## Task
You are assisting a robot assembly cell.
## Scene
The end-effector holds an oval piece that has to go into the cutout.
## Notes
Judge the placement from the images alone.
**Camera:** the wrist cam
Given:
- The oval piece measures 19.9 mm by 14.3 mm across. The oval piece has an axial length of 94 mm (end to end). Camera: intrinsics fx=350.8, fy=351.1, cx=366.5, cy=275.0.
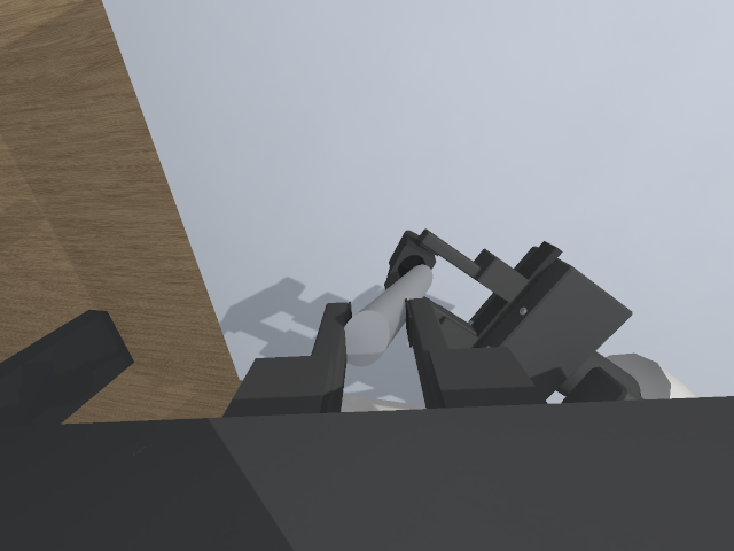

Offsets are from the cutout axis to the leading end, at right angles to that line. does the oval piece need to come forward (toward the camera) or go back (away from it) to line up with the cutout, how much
forward, 2.1 mm

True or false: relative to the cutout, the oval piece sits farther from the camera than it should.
True

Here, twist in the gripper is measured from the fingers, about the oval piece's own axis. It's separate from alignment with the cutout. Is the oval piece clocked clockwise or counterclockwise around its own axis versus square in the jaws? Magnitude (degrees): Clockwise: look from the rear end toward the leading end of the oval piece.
Clockwise, 33.0°

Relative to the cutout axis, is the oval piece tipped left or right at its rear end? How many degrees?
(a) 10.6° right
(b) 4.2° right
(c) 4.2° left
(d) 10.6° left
d

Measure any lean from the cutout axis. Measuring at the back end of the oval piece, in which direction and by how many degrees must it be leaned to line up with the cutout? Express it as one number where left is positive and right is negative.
-10.6°

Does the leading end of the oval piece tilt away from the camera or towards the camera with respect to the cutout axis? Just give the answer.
Away

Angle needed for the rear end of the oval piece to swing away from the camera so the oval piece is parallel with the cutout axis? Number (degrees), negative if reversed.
5.6

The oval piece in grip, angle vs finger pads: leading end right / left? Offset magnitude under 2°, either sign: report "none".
Right

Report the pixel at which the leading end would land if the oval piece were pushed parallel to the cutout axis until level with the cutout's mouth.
(418, 275)

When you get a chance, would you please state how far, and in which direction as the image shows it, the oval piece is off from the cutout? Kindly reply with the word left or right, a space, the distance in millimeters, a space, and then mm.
right 4.4 mm

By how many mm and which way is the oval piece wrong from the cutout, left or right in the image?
4.4 mm right

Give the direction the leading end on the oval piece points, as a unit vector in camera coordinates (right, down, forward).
[0.31, -0.17, 0.93]

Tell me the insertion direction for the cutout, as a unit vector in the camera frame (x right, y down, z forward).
[0.13, -0.27, 0.95]

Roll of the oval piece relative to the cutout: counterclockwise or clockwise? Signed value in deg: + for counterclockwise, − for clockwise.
-1.9

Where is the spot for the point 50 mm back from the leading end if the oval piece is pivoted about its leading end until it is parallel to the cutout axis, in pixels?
(419, 315)

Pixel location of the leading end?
(418, 281)

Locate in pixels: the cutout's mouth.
(410, 271)

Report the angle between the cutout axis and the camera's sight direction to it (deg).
15.1°
